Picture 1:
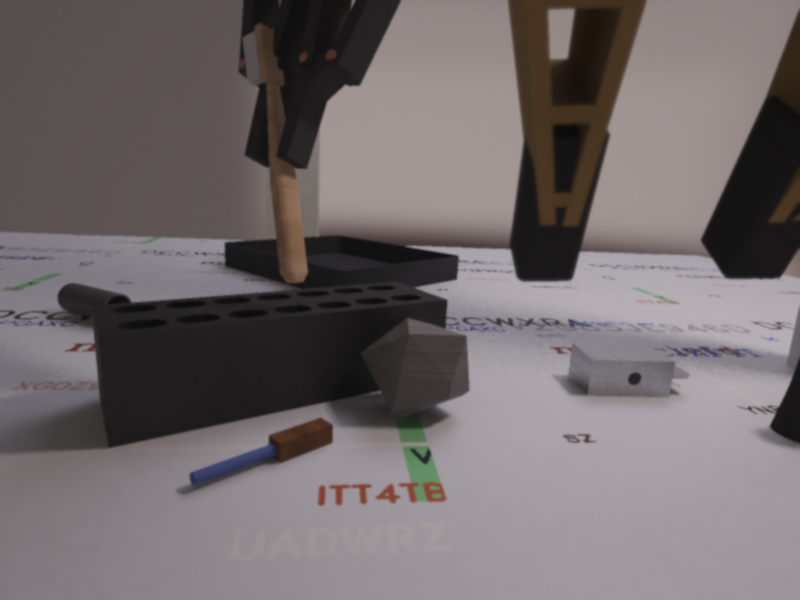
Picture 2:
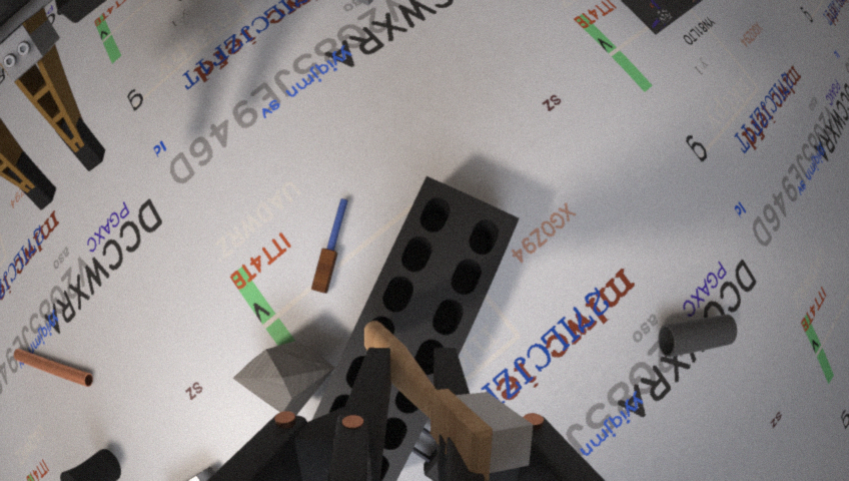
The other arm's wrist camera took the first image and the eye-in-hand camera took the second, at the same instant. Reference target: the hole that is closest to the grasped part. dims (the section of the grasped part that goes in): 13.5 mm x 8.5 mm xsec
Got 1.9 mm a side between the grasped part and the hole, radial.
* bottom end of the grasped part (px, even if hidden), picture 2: (372, 334)
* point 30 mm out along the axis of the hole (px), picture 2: (371, 339)
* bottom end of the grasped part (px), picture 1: (295, 282)
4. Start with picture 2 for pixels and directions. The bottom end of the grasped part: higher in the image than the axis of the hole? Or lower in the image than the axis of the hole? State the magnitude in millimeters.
higher, 0.6 mm
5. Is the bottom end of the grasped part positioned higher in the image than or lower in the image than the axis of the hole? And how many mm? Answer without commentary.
higher, 0.6 mm
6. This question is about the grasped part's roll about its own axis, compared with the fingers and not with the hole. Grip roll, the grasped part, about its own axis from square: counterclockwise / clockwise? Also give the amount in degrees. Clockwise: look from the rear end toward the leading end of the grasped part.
clockwise, 1°
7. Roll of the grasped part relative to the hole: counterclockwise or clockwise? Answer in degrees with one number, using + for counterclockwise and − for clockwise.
25
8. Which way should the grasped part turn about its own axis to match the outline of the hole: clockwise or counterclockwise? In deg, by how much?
clockwise, 25°
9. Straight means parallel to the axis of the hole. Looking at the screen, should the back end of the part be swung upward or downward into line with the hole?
upward
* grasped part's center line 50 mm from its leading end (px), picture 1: (282, 172)
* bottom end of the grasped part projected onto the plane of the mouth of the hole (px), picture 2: (375, 332)
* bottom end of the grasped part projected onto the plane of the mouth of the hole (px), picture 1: (295, 309)
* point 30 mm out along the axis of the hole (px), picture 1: (293, 243)
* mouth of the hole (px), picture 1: (293, 309)
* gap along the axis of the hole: 12.7 mm
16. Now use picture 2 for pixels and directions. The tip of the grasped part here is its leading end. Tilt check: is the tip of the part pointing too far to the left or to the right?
left
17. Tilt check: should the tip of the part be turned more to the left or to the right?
right
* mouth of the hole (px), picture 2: (379, 334)
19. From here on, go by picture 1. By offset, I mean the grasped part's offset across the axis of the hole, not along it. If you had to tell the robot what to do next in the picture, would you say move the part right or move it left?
I'd say move it left.
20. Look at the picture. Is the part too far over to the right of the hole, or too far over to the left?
right
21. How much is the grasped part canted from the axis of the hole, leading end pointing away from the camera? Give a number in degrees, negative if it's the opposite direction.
-17
